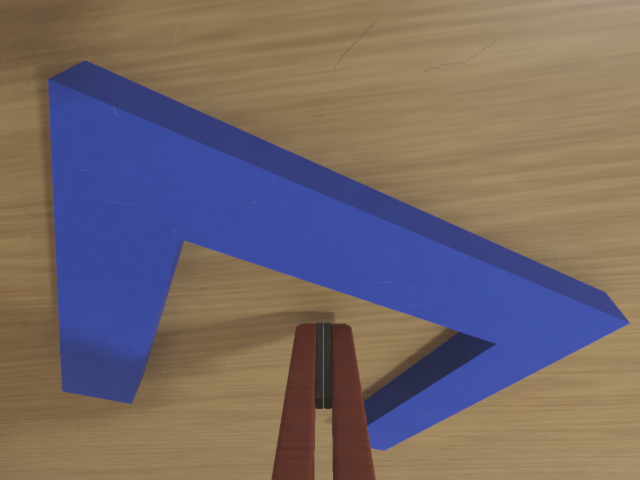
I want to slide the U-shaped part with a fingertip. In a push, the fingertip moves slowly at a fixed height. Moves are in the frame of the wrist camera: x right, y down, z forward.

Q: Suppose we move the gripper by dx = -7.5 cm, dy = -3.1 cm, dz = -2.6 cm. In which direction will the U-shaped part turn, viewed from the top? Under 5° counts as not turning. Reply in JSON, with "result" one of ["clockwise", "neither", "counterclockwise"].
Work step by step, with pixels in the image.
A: The push goes from (323, 329) to (50, 242).
In the image, it goes mostly left.
The center of mass is at (322, 326).
The push's line passes through the center of mass.
Pushing left, through the center of mass, slides it with almost no turn.
Answer: {"result": "neither"}

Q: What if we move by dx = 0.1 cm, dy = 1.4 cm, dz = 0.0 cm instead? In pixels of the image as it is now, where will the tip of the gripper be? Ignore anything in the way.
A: (326, 369)
